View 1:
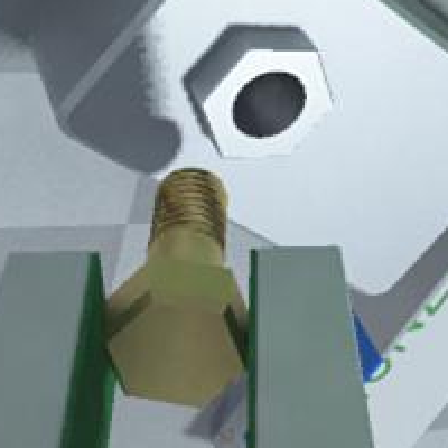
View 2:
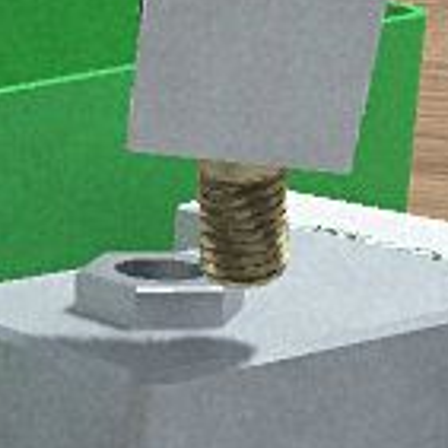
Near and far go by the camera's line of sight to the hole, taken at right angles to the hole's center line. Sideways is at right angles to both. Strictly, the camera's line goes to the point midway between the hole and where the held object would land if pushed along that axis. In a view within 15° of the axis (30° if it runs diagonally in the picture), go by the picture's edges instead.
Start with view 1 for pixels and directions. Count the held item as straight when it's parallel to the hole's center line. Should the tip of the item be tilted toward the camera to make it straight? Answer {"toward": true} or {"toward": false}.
{"toward": true}
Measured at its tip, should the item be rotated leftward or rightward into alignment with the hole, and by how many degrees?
Leftward, 17°
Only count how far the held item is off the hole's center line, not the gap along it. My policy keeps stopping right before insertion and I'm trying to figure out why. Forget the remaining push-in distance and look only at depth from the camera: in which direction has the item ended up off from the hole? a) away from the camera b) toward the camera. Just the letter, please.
a
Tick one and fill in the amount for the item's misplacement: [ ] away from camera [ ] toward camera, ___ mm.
Away from camera, 3.9 mm
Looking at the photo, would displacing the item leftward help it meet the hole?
No
